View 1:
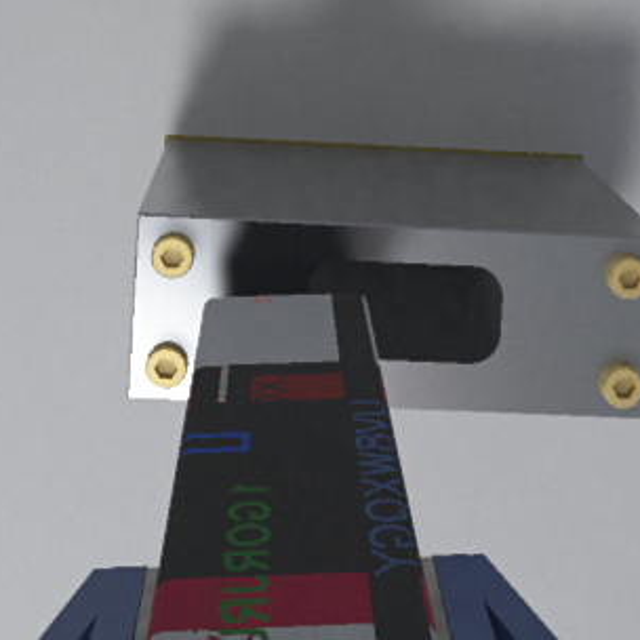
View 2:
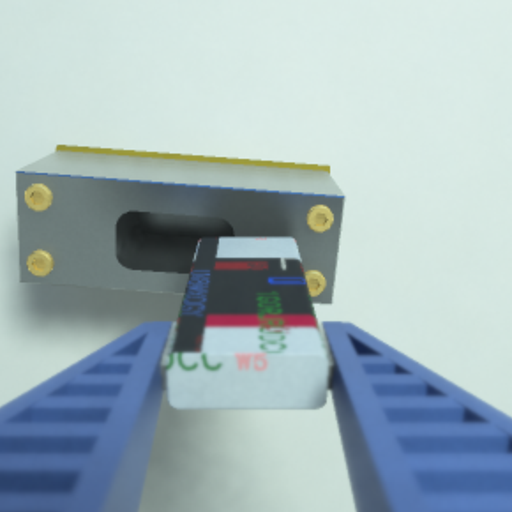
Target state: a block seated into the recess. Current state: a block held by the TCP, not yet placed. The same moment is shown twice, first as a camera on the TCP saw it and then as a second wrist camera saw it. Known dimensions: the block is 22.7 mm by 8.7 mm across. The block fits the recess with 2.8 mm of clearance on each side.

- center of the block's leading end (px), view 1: (285,326)
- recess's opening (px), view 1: (404,312)
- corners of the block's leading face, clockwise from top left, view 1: (202,297), (366,292), (367,354), (204,360)
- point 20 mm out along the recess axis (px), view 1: (424,378)
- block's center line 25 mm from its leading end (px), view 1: (287,421)
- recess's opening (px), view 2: (174,244)
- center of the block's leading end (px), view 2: (247,255)
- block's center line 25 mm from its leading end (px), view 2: (247,285)
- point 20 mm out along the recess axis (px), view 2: (166,265)
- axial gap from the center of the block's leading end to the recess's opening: 6 mm
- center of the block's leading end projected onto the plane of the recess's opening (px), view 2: (247,249)
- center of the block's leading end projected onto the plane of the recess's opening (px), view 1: (285,307)

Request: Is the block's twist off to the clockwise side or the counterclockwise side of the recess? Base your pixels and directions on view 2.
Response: counterclockwise

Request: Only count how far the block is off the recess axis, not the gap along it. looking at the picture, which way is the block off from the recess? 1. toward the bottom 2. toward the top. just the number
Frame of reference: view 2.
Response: 1

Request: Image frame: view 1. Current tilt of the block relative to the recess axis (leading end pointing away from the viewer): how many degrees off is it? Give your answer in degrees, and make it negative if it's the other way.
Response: 0

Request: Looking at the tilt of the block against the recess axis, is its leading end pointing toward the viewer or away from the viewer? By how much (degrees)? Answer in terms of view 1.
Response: 0°
